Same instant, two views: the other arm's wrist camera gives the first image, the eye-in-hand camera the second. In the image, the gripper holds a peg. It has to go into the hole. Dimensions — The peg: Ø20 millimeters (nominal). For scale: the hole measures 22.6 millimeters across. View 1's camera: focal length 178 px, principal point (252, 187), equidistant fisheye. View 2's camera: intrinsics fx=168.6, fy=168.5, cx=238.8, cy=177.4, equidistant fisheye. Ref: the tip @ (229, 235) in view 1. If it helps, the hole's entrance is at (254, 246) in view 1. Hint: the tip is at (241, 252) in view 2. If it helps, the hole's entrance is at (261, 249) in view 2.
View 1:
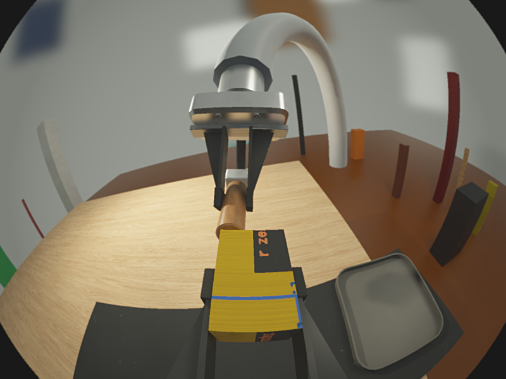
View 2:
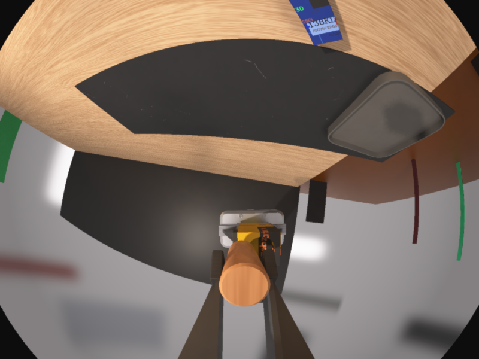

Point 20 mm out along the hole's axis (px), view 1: (253, 224)
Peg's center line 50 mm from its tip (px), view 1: (235, 197)
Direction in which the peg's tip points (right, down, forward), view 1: [0.00, 0.46, -0.89]
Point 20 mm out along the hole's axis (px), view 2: (264, 257)
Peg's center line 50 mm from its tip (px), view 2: (243, 274)
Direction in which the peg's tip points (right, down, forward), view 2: [-0.01, 0.23, 0.97]
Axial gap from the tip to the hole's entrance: 10 mm
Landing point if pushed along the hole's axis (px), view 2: (241, 248)
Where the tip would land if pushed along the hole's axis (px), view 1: (228, 247)
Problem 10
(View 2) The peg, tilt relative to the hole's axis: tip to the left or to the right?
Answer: Left
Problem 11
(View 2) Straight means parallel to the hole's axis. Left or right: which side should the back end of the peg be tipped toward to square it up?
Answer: Left
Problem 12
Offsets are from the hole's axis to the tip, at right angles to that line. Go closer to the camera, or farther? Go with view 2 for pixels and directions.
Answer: Farther.
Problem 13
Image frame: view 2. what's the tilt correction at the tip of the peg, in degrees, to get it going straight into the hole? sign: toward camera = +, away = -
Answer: +5°
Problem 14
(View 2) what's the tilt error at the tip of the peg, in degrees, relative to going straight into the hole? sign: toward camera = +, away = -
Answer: -5°
